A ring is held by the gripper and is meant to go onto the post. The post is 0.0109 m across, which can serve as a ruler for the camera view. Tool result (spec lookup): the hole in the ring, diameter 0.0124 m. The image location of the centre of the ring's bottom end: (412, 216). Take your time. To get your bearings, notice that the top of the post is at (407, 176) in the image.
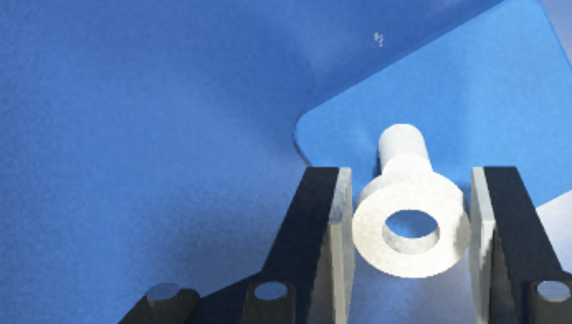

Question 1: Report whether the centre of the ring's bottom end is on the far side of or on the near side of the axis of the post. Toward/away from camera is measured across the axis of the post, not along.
far side
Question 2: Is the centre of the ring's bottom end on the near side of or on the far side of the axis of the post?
far side
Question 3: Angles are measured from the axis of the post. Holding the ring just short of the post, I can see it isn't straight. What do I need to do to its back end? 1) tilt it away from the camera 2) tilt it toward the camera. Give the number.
2
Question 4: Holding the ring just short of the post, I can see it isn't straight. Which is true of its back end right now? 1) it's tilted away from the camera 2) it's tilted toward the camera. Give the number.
1
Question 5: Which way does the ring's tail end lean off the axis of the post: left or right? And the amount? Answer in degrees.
left, 8.8°
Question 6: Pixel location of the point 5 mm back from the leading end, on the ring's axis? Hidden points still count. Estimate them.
(411, 230)
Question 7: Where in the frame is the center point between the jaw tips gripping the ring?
(411, 217)
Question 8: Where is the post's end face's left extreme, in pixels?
(382, 180)
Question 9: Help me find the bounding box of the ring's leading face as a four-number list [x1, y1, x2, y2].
[354, 167, 470, 260]
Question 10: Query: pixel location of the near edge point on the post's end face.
(403, 153)
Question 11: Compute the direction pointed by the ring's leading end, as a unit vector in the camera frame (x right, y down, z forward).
[0.05, -0.55, 0.83]
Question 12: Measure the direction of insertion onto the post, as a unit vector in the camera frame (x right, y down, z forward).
[-0.09, -0.44, 0.90]
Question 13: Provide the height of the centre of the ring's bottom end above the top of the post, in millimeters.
4 mm
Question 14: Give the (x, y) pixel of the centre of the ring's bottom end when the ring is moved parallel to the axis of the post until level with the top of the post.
(410, 206)
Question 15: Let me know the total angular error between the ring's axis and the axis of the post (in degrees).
10.8°
